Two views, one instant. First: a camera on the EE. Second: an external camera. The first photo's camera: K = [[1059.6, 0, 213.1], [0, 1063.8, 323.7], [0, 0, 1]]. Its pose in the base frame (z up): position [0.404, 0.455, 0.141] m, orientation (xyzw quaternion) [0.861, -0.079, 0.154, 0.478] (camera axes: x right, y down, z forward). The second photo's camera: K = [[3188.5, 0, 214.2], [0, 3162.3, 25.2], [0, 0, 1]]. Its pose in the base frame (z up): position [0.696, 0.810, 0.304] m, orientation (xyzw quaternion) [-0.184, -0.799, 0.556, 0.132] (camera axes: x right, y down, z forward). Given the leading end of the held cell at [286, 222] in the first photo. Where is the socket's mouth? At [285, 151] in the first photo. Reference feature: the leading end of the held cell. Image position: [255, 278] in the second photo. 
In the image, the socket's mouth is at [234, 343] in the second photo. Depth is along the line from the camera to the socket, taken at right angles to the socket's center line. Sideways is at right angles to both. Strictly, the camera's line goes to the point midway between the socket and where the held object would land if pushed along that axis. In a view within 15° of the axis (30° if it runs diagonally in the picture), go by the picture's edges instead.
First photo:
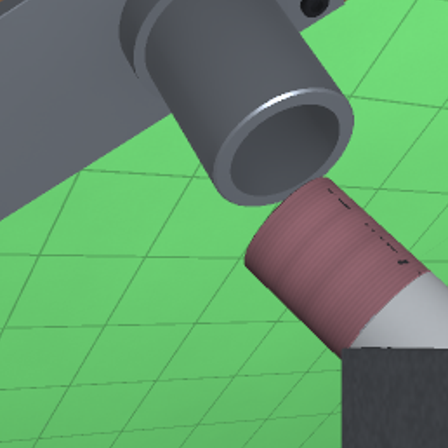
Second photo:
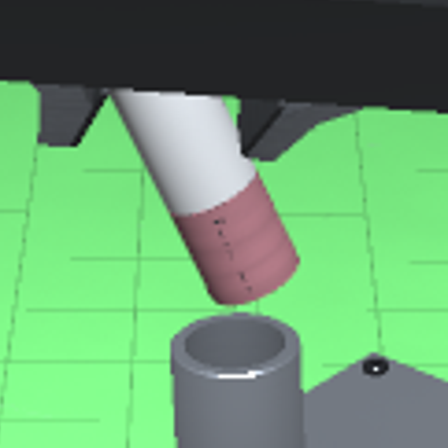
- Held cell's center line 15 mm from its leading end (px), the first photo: [356, 289]
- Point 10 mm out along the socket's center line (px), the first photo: [314, 196]
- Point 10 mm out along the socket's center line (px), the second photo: [232, 296]
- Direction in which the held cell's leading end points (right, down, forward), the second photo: [0.40, 0.84, 0.38]
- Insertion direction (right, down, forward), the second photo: [0.05, 0.92, 0.40]
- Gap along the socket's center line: 11.7 mm
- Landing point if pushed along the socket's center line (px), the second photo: [258, 332]
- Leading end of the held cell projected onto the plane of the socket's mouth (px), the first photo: [253, 168]
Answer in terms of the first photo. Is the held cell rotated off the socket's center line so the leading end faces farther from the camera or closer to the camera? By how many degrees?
16° closer
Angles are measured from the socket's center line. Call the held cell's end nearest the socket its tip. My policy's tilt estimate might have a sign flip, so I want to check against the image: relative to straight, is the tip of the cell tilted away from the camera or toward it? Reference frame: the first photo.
The tip is tilted toward the camera.
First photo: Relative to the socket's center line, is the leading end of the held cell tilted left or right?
Left
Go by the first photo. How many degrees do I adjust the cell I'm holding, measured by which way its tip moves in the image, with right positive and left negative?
14°
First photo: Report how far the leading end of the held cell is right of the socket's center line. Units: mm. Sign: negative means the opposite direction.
-5.7
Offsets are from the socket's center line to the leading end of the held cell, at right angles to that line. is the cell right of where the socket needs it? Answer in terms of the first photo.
no
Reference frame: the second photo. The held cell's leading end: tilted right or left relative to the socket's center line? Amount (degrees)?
21° right
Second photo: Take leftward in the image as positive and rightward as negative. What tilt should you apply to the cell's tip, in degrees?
21°
